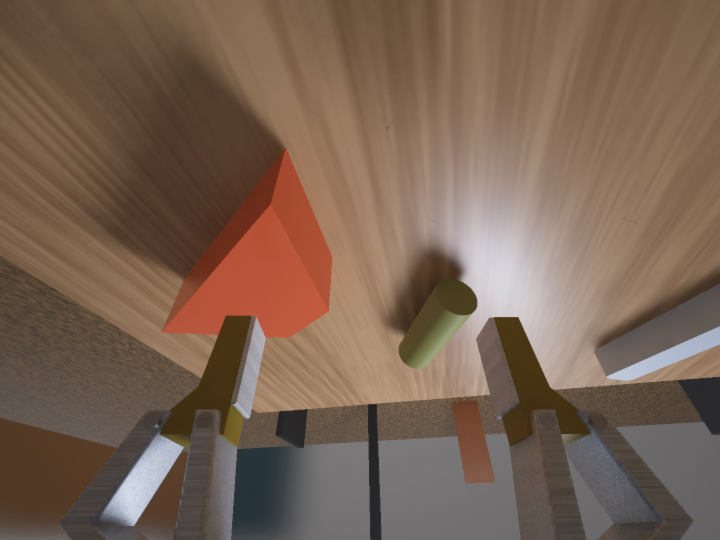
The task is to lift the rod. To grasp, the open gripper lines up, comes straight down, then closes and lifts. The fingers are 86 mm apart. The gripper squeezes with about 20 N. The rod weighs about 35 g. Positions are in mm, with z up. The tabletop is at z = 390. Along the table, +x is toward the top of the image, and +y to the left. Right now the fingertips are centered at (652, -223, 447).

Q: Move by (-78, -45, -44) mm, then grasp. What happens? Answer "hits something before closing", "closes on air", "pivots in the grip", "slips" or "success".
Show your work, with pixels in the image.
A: Open fingertips: (370, 327) and (499, 327)
Their height above the table: 14 mm
Way in: clear.
The fingers overlap it by 12 mm from their tips.
Width at the pads: 28 mm
Once gripped, the pads press on it about 10° from head-on.
Weight: about 35 g
Center of mass: (432, 328), 2 mm horizontally from the middle of where it's gripped
The pads can hold that.
Answer: success
